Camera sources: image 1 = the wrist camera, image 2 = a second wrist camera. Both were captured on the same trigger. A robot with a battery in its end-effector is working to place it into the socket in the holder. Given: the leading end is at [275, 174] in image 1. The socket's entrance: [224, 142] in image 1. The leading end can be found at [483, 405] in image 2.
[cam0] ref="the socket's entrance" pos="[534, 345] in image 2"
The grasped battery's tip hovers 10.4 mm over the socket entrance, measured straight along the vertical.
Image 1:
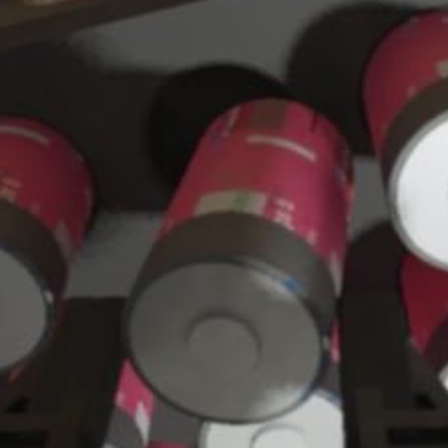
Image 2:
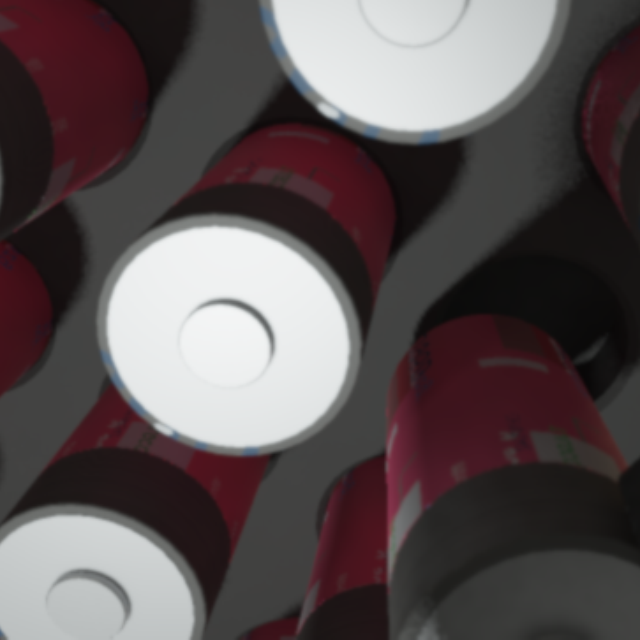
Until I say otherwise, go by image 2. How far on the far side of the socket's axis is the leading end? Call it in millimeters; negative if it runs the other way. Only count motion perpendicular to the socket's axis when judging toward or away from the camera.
+5.1
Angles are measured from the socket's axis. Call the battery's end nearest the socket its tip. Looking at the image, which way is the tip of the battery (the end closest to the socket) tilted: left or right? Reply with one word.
left
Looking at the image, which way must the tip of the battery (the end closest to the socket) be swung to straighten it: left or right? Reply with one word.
right
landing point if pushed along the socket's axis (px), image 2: [482, 374]
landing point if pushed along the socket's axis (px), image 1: [274, 153]
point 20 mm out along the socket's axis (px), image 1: [220, 185]
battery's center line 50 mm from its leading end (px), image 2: [536, 605]
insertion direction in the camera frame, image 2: [0.07, -0.32, 0.94]
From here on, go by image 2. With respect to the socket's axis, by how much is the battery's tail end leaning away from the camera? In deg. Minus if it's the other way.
-4.9
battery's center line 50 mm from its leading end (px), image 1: [235, 307]
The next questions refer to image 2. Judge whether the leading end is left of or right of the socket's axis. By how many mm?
left, 9.7 mm
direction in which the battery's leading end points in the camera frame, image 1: [0.11, -0.57, 0.82]
